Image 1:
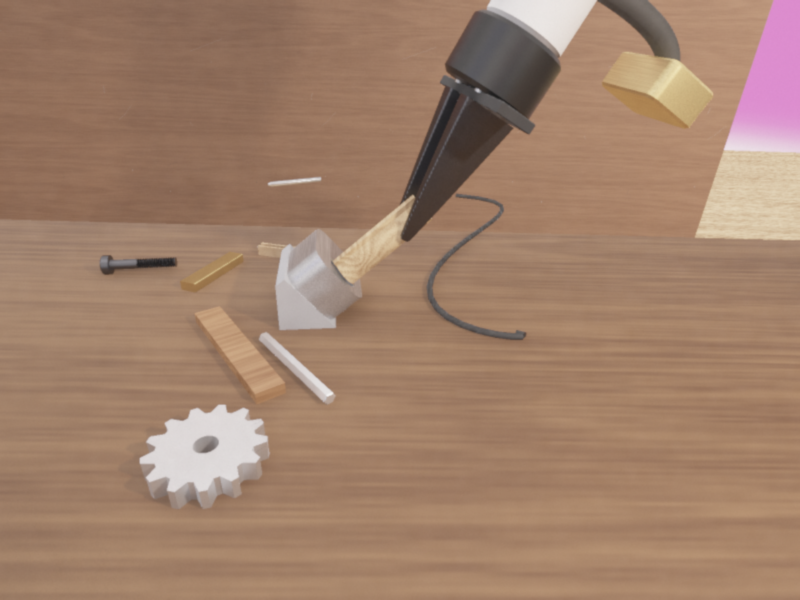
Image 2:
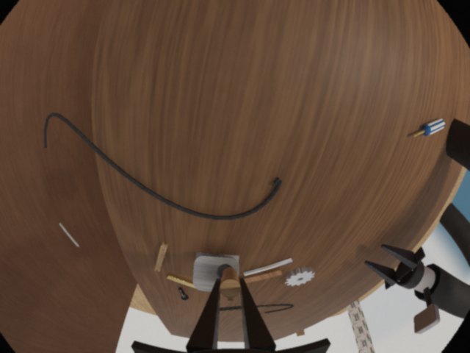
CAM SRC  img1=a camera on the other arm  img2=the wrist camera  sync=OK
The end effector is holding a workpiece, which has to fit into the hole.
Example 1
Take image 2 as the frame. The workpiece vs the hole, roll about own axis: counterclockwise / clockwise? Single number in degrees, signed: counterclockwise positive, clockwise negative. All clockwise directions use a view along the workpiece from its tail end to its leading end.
5

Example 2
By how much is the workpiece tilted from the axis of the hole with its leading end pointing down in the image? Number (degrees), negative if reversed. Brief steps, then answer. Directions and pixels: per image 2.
Leading end at [230, 274]
50 mm back along its center line: [230, 284]
If it were straight, that would be at [232, 284]
The difference has a component of 0.3 px up in the image
At about 1.0 px/mm, that's 0.3 / 1.0 = 0.3 mm
Its tail end leans asin(0.3 / 50) = 0° that way
Answer: 0

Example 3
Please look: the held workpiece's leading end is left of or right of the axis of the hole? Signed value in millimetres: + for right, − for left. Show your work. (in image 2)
Leading end at [230, 274], hole at [225, 271]
Gap along the axis ≈ 2.3 mm
Pushed straight in, it lands at [229, 273]
Its miss has a component of 4.7 px right
Scale that way ≈ 0.83 px/mm
Offset = 4.7 / 0.83 = 5.7 mm
Answer: 5.7

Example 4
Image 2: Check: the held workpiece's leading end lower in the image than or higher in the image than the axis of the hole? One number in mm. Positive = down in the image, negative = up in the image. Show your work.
Leading end at [230, 274], hole at [225, 271]
Gap along the axis ≈ 2.3 mm
Pushed straight in, it lands at [229, 273]
Its miss has a component of 2.0 px down in the image
Scale that way ≈ 0.78 px/mm
Offset = 2.0 / 0.78 = 2.6 mm
Answer: 2.6
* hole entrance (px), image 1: [344, 273]
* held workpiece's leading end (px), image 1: [345, 273]
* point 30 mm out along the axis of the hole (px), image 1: [378, 246]
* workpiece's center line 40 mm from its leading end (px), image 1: [392, 235]
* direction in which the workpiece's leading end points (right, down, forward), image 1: [-0.78, 0.61, 0.16]
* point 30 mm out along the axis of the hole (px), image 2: [225, 276]
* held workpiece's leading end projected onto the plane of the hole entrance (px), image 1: [342, 275]

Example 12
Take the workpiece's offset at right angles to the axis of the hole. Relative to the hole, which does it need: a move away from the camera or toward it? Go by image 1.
away

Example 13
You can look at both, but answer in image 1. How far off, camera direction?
6.3 mm too close to the camera.
